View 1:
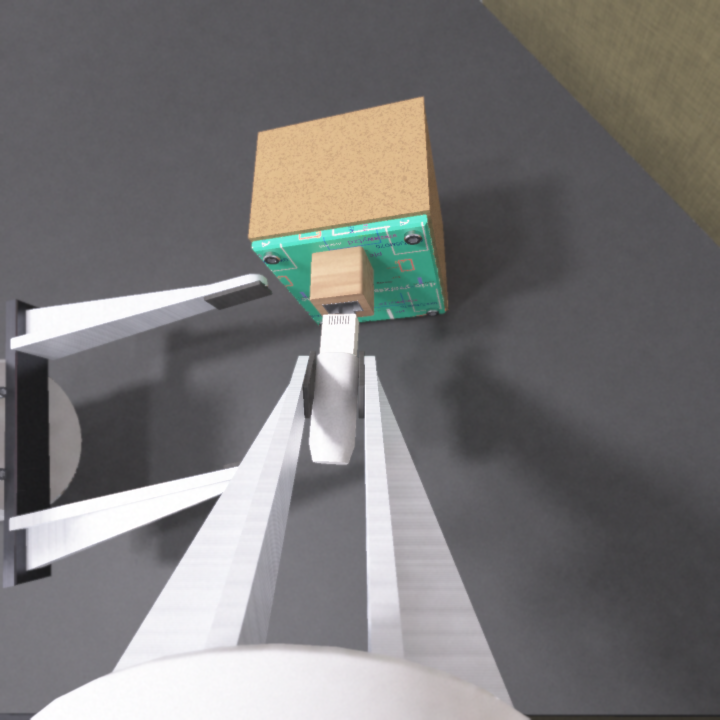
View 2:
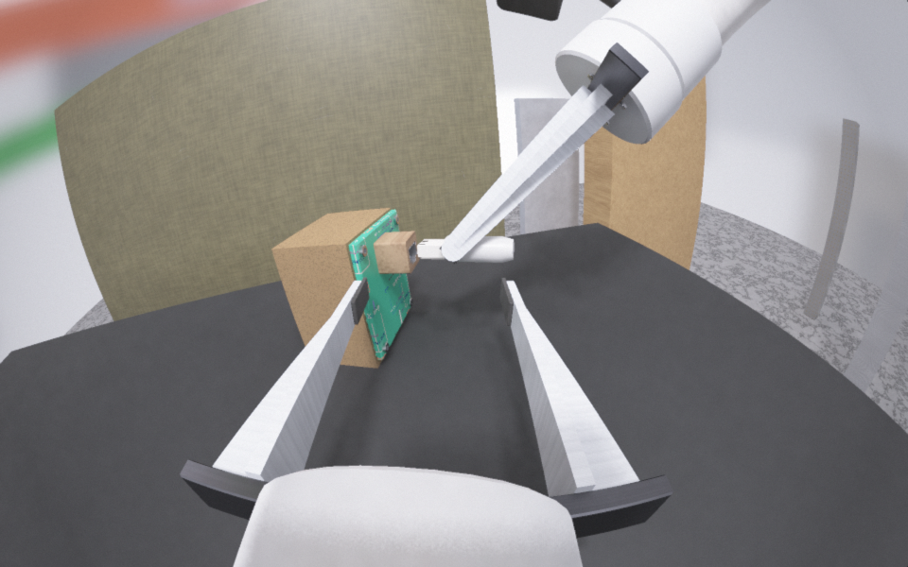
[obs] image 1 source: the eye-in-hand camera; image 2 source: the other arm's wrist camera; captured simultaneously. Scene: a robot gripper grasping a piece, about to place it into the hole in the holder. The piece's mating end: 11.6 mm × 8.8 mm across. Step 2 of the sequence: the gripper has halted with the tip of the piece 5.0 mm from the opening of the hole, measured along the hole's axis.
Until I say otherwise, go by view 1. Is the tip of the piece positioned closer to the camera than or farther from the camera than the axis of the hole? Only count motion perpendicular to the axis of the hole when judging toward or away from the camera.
Closer

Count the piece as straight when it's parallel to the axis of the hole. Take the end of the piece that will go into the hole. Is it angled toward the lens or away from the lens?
Toward the lens

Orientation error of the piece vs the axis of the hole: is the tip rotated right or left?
Right

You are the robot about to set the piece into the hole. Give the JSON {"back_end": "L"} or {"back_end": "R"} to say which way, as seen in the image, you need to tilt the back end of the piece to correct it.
{"back_end": "R"}

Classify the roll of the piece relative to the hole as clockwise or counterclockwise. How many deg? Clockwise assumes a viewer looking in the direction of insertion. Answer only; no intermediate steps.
Clockwise, 4°
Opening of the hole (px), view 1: x=343, y=307
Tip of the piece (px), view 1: x=341, y=317
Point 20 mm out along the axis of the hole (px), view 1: x=342, y=359
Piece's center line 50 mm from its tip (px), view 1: x=331, y=458
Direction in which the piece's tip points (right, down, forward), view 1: [0.06, -0.95, 0.30]
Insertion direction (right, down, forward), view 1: [0.00, -0.94, 0.33]
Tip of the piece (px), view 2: x=420, y=248
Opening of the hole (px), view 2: x=412, y=251
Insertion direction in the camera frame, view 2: [-0.98, 0.00, 0.21]
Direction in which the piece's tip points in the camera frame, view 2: [-0.97, -0.04, 0.25]
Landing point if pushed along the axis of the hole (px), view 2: x=412, y=248
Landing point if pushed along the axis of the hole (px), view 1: x=341, y=305
